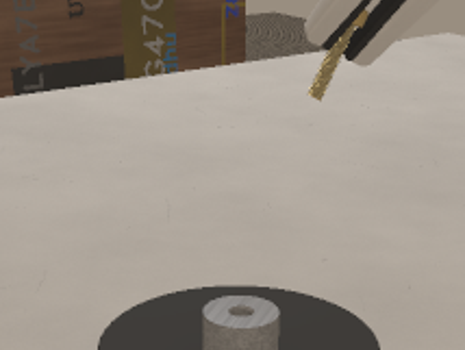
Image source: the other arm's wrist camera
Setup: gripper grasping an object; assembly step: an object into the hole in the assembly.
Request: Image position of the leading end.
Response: [314, 97]
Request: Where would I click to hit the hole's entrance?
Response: [241, 311]
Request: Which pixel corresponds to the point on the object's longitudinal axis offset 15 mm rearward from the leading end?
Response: [342, 37]
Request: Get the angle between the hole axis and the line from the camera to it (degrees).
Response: 65 degrees
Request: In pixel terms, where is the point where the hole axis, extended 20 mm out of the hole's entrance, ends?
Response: [241, 226]
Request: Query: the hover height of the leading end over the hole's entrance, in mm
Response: 39.3 mm
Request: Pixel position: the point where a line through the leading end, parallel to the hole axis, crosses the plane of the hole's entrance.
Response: [307, 251]
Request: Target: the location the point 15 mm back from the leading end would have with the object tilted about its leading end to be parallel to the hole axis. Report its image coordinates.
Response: [317, 30]
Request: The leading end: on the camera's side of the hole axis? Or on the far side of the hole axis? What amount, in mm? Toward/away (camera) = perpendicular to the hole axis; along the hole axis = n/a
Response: far side, 37.9 mm
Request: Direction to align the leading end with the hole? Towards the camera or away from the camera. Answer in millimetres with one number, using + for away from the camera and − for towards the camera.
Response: -37.9
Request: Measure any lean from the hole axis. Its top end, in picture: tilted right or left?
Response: right
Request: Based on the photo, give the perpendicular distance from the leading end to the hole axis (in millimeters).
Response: 41.0 mm
